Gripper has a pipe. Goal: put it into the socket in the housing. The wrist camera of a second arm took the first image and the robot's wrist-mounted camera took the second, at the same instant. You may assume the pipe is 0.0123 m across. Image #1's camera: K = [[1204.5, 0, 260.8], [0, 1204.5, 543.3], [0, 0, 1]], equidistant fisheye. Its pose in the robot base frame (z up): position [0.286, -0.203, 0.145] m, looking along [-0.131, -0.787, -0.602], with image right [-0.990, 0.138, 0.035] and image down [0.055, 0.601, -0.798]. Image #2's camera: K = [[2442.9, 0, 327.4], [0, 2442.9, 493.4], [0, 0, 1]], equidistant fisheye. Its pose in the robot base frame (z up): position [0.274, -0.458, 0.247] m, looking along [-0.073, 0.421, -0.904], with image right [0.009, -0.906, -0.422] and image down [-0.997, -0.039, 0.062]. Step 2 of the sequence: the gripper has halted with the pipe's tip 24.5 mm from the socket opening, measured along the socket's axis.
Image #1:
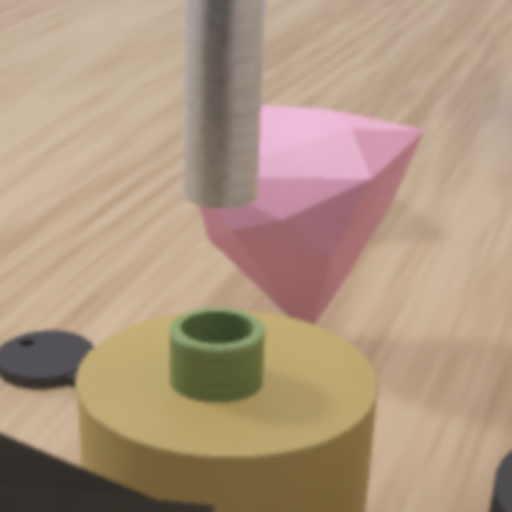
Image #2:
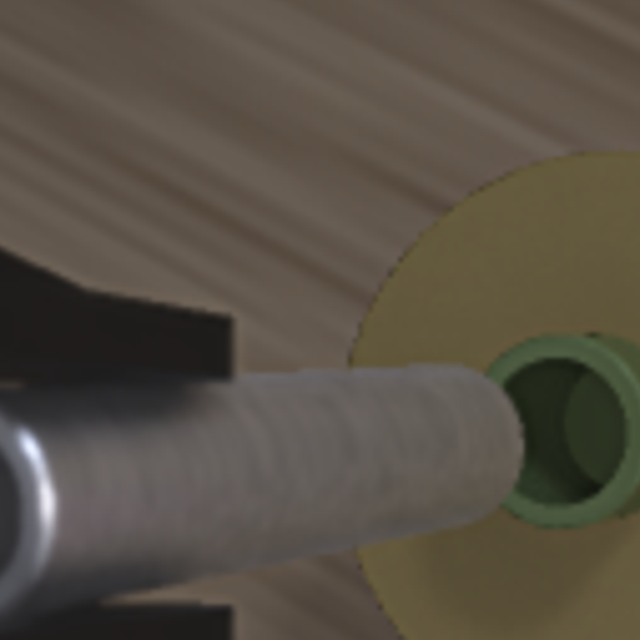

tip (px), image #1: [220, 195]
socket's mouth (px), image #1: [217, 327]
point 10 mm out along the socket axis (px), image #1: [218, 274]
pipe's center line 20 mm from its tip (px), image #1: [223, 78]
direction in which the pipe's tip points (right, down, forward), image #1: [-0.04, 0.80, 0.60]
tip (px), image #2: [447, 445]
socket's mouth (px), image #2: [556, 432]
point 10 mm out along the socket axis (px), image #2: [515, 437]
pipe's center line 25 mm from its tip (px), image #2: [308, 463]
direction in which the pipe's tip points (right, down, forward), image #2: [0.41, -0.07, 0.91]
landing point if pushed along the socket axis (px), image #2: [555, 432]
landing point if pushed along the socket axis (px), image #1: [217, 327]
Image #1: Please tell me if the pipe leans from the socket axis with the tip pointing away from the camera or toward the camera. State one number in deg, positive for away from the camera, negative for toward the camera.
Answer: 0
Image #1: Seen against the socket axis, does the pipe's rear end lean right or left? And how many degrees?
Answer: 0 deg
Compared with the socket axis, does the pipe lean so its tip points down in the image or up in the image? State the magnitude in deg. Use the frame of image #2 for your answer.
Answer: 0 deg
